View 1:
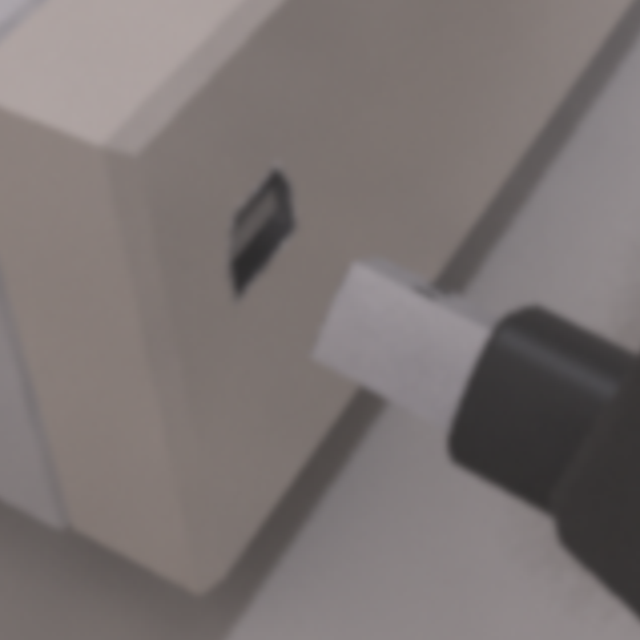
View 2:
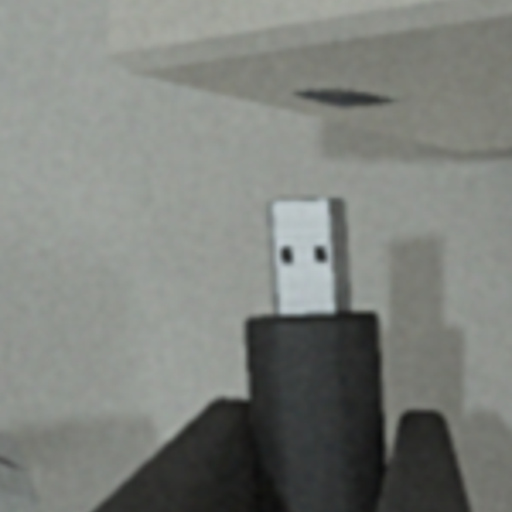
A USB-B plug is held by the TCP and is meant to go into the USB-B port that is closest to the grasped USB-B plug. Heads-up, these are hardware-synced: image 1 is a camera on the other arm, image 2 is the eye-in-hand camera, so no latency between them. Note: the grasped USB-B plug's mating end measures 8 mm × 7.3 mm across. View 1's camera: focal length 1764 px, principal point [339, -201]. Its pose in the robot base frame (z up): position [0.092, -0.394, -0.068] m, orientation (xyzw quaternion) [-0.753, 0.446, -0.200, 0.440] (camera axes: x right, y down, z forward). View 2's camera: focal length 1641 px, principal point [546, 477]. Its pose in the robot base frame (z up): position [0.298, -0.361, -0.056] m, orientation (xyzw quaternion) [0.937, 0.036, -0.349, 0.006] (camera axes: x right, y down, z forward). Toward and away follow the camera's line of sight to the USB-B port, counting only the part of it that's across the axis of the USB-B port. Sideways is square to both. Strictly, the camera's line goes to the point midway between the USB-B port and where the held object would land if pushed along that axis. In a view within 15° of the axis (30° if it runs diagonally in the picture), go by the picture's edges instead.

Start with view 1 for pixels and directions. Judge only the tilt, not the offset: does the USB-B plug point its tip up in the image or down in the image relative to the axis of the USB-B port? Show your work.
Tip at [346, 303]
10 mm back along its center line: [465, 365]
If it were straight, that would be at [465, 352]
The difference has a component of 11.9 px down in the image
At about 14.42 px/mm, that's 11.9 / 14.42 = 0.8 mm
Its rear end leans asin(0.8 / 10) = 5° that way, so its tip points up in the image
=> up
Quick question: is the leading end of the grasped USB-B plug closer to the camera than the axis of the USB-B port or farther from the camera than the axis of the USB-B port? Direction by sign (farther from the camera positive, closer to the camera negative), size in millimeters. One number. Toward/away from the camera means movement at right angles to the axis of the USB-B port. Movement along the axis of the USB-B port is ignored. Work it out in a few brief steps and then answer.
View 1: tip at [346, 303], USB-B port at [260, 228]
View 2: tip at [304, 199], USB-B port at [342, 97]
Let g be the gap along the axis, d the offset away from view 1's camera, and s the offset downward in view 1
s ≈ 2.8 mm
In view 1 it looks 7.9 mm out along the axis: 0.89 g + 0.46 d = 7.9
In view 2 it looks -3.4 mm across the axis (right is positive): 1.0 d - 0.09 s = -3.4
Solving: g = 10.5 mm, d = -3.1 mm
=> -3.1
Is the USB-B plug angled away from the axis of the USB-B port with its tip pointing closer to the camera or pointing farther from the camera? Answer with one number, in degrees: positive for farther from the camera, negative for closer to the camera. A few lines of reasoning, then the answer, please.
If it were straight, the USB-B plug would be seen about 66° from end-on
It's seen about 73° from end-on
Its rear end leans 73 - 66 = 7° farther from the camera, so its tip points closer to the camera
=> -7
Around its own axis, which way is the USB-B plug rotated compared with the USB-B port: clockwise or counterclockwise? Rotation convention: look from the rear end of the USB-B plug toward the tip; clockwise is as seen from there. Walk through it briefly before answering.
Across its tip, its midline runs from [328, 349] to [364, 257]
Matched to the USB-B port, that would run from [344, 333] to [348, 271]
So it's rolled about 42° clockwise
=> clockwise
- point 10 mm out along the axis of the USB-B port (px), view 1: [369, 271]
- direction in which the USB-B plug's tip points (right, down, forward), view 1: [-0.86, -0.33, 0.39]
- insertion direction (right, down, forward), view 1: [-0.85, -0.21, 0.48]
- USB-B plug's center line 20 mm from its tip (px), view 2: [316, 388]
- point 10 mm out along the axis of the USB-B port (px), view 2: [337, 194]
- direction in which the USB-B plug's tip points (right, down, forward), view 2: [-0.04, -0.99, -0.14]
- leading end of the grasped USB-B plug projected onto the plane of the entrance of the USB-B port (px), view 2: [310, 99]
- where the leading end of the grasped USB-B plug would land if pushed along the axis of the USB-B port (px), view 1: [230, 255]
